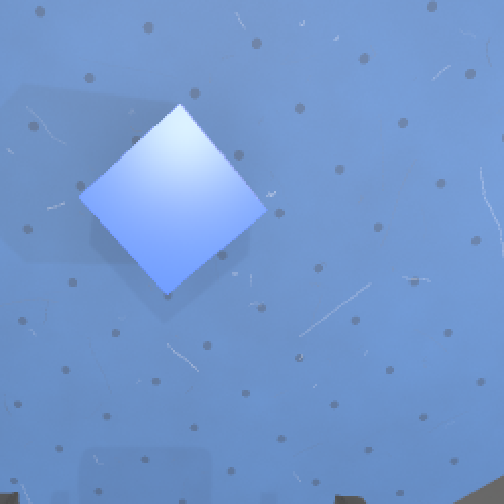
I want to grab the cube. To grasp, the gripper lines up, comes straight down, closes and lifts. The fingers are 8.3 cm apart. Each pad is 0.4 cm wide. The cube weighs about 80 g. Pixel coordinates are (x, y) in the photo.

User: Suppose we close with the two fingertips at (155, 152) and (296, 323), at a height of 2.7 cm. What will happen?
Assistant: A finger hits the cube on the way in.
